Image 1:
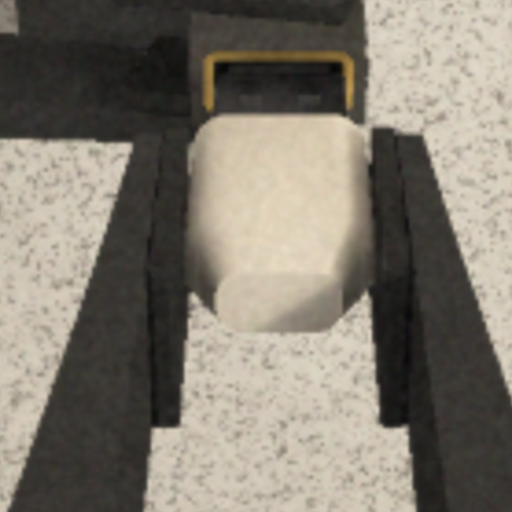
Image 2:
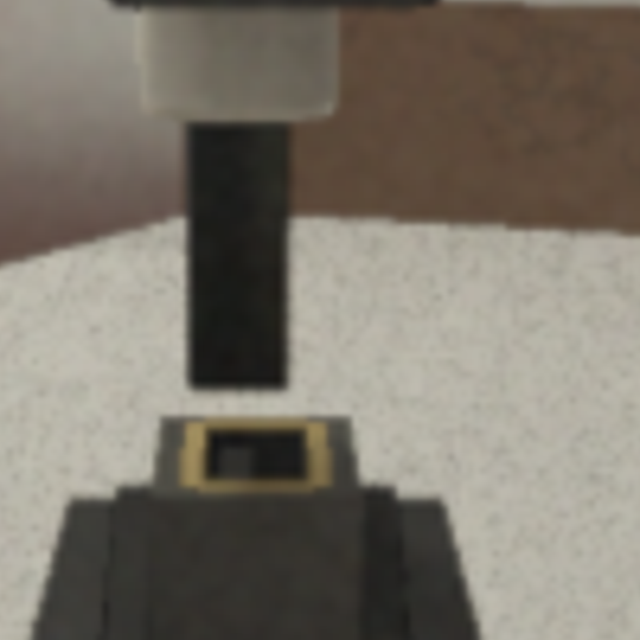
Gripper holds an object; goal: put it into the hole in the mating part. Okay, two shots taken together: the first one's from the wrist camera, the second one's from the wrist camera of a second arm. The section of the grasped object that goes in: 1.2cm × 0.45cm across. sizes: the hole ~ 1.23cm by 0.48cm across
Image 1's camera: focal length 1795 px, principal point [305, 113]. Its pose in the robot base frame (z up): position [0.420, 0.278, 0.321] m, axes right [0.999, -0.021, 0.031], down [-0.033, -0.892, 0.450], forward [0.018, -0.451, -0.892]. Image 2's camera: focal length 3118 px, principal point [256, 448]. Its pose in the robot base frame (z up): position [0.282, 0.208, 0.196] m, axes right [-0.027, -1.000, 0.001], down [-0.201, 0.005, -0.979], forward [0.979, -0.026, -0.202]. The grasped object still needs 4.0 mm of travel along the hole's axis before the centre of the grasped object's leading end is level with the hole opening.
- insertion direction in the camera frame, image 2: [0.00, 0.98, 0.22]
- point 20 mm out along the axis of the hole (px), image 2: [255, 11]
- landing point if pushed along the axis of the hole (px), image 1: [280, 76]
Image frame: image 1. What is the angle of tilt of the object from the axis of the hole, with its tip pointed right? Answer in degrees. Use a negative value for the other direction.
0
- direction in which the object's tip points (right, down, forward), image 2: [0.00, 0.98, 0.22]
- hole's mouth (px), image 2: [255, 453]
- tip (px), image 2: [238, 367]
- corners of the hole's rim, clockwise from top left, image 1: [213, 60], [343, 60], [343, 105], [213, 106]
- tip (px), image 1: [280, 94]
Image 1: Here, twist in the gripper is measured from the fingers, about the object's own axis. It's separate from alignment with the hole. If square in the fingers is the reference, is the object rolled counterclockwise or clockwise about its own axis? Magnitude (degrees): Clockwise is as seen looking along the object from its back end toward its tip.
0°
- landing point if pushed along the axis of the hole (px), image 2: [239, 453]
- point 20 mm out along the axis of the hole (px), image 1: [278, 184]
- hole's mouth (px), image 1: [278, 83]
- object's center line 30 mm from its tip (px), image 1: [279, 262]
